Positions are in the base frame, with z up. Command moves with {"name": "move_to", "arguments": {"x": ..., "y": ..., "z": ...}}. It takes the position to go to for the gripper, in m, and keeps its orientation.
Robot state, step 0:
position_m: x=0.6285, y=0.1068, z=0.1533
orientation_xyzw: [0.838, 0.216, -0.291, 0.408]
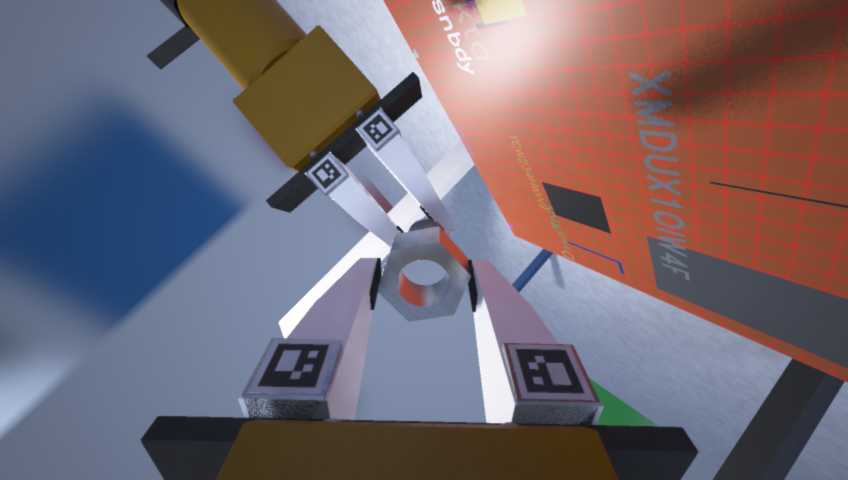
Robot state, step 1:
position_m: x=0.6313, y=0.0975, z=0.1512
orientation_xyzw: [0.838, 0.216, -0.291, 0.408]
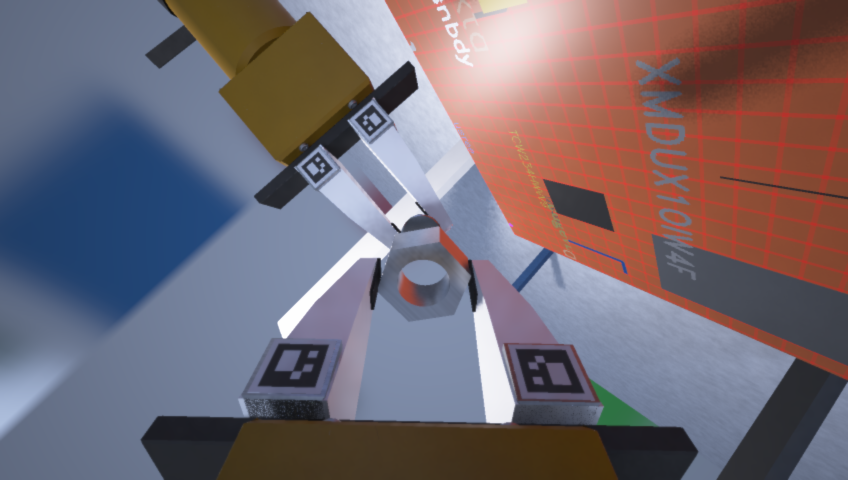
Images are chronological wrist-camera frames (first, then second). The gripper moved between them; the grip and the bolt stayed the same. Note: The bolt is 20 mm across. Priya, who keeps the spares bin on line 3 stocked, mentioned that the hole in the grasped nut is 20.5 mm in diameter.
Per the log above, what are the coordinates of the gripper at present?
x=0.6313, y=0.0975, z=0.1512
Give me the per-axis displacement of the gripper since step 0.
x=0.0028, y=-0.0093, z=-0.0021
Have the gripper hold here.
{"name": "move_to", "arguments": {"x": 0.6313, "y": 0.0975, "z": 0.1512}}
